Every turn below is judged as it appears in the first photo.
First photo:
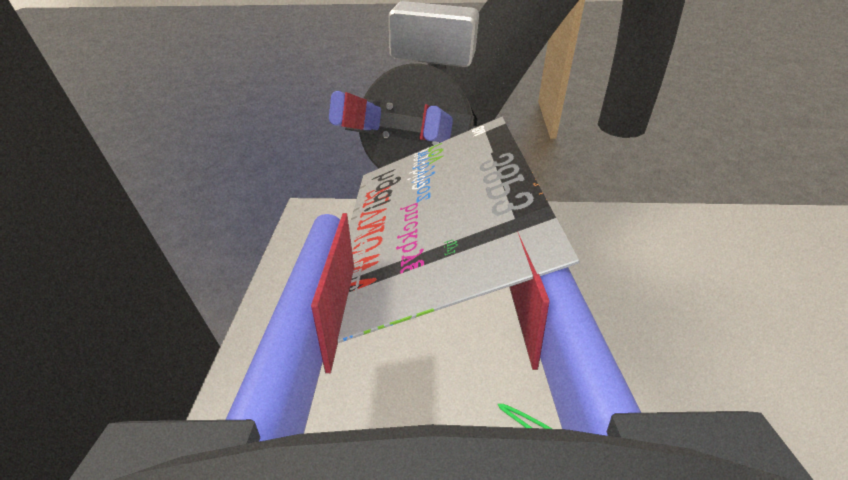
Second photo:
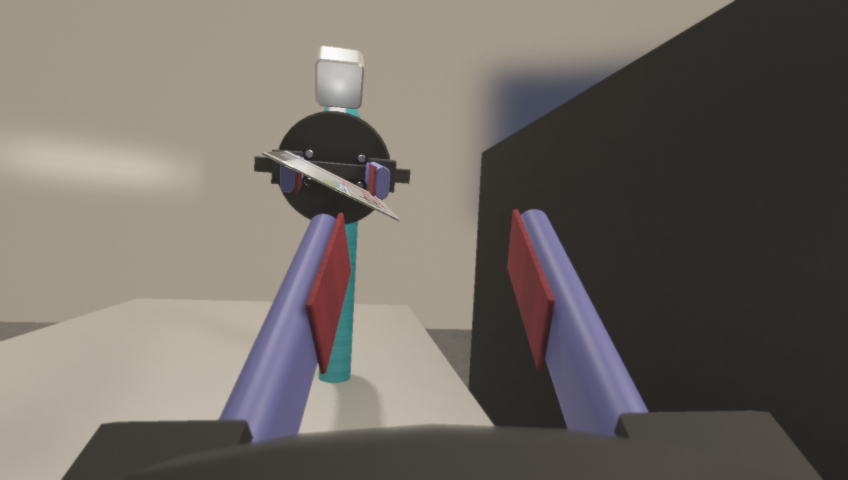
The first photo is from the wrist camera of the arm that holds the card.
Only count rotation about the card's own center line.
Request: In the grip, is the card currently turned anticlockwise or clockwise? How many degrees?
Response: anticlockwise, 22°
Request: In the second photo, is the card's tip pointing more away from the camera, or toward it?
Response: toward
